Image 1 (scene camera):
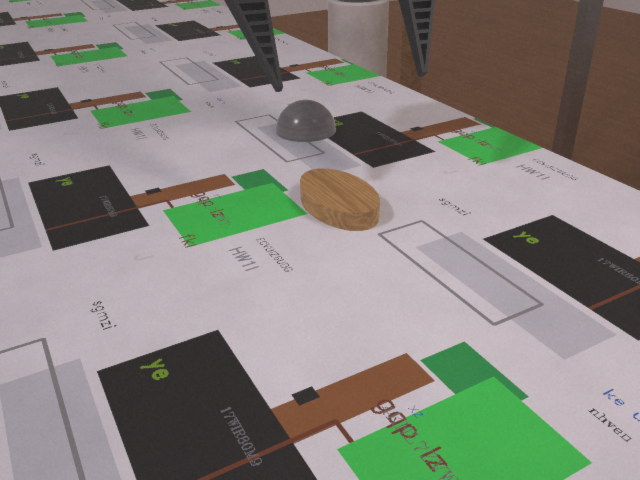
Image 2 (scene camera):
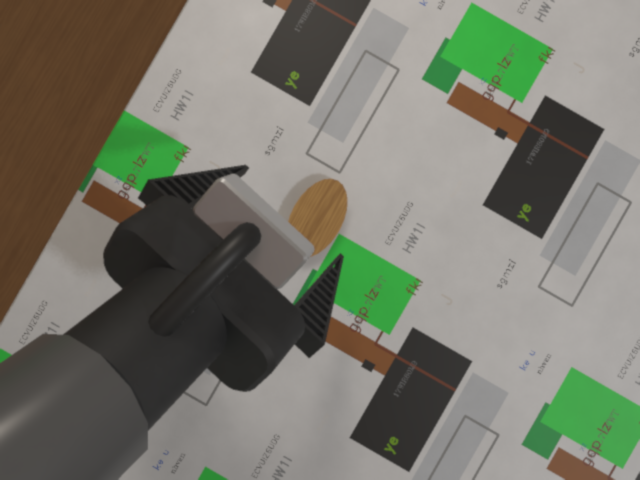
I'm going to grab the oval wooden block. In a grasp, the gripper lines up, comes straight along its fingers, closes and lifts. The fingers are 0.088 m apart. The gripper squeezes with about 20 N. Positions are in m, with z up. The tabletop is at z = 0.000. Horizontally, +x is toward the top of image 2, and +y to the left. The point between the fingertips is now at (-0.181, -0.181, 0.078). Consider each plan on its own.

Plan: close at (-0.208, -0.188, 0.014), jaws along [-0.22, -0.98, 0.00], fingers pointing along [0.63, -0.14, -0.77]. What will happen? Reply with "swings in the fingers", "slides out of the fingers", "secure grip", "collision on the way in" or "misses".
slides out of the fingers

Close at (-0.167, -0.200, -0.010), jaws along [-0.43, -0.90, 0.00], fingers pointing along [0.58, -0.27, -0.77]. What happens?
A finger hits the table on the way in.

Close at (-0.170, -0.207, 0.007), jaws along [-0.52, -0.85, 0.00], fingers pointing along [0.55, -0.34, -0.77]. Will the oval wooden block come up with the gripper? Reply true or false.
true

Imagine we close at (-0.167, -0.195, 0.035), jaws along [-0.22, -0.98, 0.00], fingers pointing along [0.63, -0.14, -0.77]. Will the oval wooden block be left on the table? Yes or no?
Yes

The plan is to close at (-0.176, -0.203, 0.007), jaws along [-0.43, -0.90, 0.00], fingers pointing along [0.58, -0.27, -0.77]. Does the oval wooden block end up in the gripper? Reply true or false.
true

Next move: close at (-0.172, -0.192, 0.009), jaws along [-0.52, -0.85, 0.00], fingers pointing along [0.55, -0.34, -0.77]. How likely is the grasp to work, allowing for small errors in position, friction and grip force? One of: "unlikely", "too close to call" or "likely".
likely
